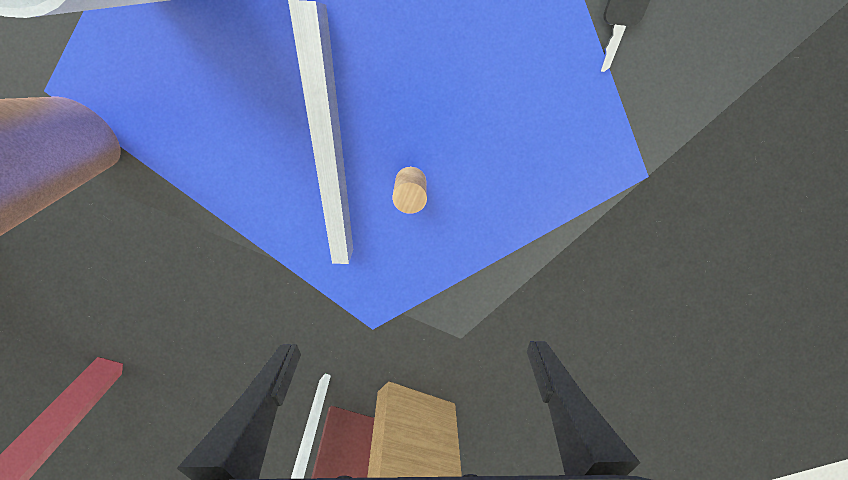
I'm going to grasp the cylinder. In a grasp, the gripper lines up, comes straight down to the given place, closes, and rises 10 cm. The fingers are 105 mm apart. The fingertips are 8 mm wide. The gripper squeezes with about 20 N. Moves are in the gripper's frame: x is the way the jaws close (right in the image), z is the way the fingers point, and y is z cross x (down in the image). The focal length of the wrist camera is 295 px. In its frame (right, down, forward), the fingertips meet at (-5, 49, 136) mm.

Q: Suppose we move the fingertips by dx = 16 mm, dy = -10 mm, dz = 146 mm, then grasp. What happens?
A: It's held firmly, and lifts cleanly.

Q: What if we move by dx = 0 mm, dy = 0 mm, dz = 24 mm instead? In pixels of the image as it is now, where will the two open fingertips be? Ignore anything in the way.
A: (315, 308) and (514, 305)

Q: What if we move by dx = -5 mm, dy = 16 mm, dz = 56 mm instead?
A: (326, 287) and (489, 286)

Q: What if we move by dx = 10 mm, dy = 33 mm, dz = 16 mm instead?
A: (340, 359) and (525, 357)

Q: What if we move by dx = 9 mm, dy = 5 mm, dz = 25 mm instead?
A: (333, 313) and (529, 311)
